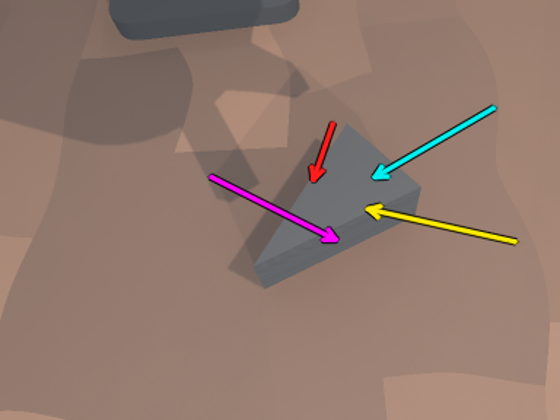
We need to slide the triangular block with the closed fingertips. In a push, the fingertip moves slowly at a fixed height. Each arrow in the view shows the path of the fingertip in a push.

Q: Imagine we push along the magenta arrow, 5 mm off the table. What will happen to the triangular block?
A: It slides, and turns counterclockwise by about 45° (seen from above).
